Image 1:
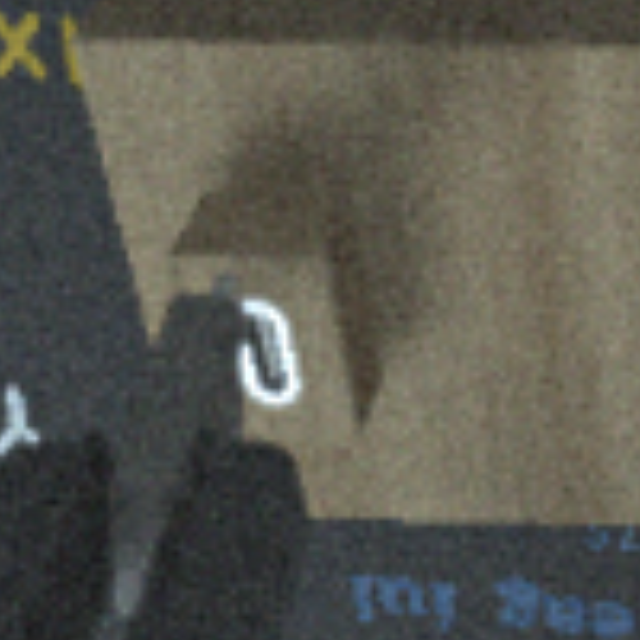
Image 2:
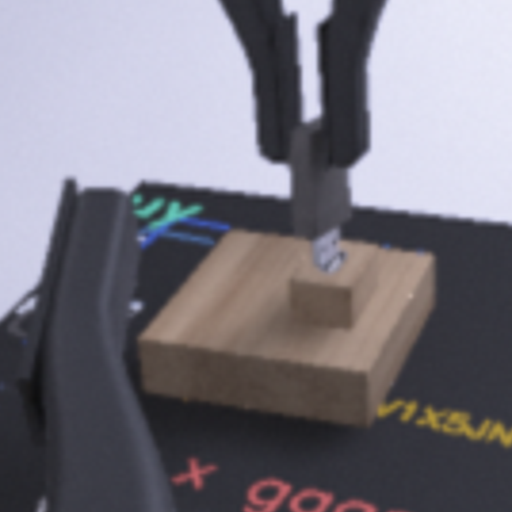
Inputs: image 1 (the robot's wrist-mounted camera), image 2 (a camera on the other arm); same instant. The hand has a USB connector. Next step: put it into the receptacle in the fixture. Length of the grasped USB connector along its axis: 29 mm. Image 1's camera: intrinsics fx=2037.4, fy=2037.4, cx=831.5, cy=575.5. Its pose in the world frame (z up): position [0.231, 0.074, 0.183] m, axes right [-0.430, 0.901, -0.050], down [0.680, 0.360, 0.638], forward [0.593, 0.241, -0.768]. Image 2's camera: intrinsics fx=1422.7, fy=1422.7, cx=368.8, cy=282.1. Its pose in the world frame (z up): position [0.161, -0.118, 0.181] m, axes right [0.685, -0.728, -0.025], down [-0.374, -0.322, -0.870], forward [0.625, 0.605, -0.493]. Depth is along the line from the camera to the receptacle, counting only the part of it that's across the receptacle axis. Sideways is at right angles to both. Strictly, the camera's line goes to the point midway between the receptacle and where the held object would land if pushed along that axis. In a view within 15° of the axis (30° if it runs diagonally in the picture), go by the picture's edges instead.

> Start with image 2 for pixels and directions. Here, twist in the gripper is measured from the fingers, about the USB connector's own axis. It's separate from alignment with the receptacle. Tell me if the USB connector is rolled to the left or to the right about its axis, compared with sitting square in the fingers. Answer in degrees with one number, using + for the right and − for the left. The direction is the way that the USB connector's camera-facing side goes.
-12

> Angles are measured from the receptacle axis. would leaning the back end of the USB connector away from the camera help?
no

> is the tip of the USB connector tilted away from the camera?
no

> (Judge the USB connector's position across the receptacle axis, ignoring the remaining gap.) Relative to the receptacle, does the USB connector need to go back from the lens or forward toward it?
Back from the lens, 6.3 mm.

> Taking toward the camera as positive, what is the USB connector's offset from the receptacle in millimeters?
6.3 mm

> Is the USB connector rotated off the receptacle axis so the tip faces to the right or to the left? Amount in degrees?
right, 1°

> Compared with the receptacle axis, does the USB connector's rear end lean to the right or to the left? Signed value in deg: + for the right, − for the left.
-1

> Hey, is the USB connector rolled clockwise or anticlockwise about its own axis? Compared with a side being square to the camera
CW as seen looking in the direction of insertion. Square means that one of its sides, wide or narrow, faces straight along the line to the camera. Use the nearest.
clockwise
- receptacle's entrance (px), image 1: [265, 352]
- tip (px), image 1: [229, 312]
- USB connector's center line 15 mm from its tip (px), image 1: [187, 433]
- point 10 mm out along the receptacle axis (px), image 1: [233, 421]
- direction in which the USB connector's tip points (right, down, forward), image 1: [0.00, -0.70, 0.71]
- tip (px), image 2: [325, 259]
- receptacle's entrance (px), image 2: [333, 261]
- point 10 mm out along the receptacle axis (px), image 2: [331, 218]
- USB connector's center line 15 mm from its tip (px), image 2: [321, 189]
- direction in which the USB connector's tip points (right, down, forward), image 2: [0.04, 0.91, 0.41]
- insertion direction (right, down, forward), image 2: [0.02, 0.87, 0.49]
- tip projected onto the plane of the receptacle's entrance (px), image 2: [326, 277]
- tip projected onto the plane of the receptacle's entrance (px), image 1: [243, 286]

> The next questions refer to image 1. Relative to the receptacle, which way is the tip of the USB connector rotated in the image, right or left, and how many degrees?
Left, 5 degrees

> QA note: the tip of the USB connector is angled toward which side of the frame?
Left
